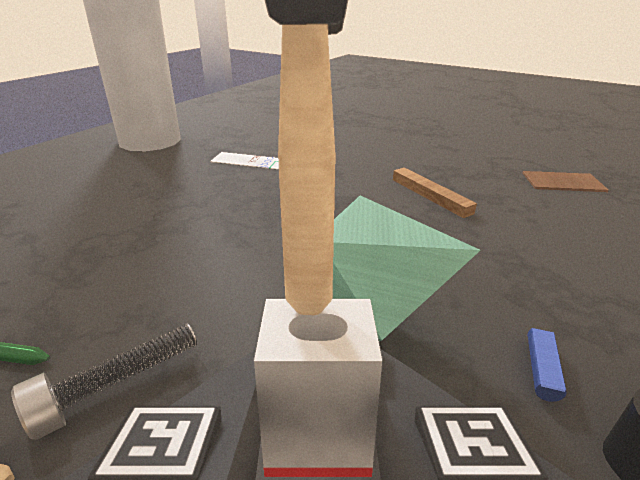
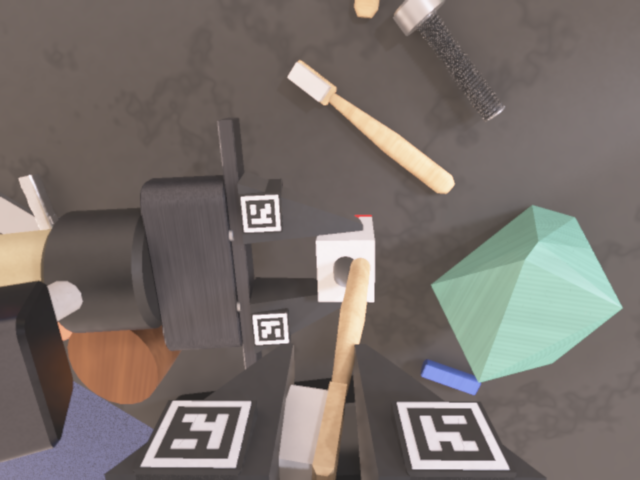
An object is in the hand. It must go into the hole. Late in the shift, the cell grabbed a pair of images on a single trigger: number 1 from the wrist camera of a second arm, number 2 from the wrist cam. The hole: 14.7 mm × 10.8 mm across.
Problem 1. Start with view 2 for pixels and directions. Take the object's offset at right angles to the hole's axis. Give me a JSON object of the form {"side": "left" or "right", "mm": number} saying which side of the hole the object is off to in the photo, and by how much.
{"side": "right", "mm": 7}

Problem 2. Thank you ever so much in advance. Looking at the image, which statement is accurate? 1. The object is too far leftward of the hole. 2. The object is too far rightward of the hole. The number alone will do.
2

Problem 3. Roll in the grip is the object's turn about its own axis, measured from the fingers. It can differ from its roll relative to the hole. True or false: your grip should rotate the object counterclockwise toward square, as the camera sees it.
True

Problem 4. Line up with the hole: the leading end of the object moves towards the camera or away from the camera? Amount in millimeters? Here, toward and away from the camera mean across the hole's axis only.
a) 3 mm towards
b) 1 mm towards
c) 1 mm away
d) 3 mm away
d

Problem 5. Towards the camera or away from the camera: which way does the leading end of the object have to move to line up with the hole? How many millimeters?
away, 3 mm

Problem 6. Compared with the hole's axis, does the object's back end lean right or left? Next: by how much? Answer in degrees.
left, 4°

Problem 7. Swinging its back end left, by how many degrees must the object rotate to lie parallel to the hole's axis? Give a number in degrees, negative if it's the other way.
-4

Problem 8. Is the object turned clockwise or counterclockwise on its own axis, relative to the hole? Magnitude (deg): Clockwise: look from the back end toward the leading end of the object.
clockwise, 5°

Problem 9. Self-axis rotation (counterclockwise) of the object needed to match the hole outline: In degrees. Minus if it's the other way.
5

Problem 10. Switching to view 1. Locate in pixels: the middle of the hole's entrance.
[318, 326]

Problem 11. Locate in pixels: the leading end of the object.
[308, 308]

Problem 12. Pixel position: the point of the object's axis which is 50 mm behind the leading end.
[306, 114]

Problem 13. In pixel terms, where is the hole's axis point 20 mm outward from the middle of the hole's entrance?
[318, 255]

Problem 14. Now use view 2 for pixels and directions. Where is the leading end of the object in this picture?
[361, 267]

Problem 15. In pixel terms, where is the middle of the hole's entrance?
[345, 271]

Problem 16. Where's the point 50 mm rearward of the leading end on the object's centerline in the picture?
[350, 327]

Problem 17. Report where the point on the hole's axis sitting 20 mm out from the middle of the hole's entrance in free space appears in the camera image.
[344, 292]

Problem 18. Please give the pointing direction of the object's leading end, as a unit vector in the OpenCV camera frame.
[0.16, -0.33, 0.93]

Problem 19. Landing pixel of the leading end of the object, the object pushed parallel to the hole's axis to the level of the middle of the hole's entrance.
[361, 266]

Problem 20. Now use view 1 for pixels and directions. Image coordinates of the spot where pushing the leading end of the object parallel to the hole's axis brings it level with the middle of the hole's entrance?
[309, 310]

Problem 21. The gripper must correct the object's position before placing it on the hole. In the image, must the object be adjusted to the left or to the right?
To the right

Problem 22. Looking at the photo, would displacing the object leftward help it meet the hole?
No
